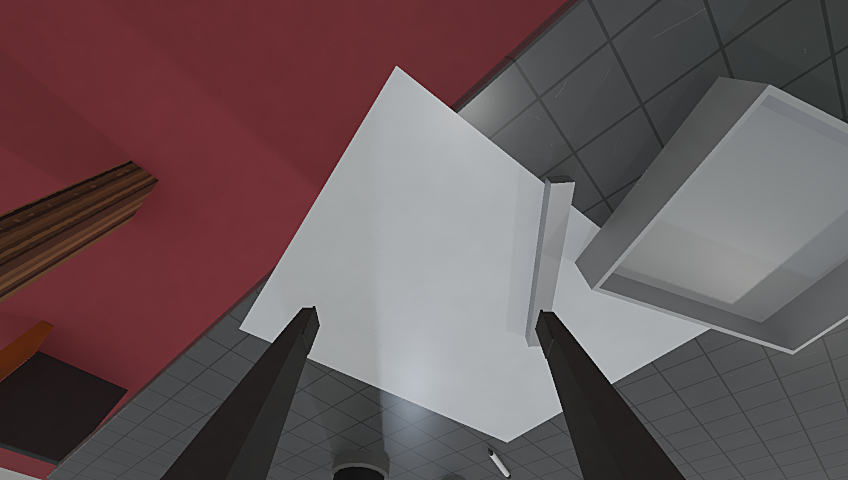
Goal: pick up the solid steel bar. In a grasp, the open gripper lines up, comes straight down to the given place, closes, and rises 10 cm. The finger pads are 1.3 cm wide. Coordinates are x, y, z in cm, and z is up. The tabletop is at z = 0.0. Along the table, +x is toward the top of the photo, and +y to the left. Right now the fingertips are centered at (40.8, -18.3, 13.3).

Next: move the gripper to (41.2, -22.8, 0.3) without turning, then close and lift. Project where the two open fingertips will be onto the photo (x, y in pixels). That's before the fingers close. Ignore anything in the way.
(422, 192) and (550, 193)

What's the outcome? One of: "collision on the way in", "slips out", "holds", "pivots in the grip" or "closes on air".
collision on the way in

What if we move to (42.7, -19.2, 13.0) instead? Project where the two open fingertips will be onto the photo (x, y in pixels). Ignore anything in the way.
(332, 280) and (565, 284)

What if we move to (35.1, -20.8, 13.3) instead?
(381, 390) and (563, 394)

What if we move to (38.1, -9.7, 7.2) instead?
(224, 276) and (374, 278)

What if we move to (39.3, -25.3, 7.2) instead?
(459, 264) and (617, 266)
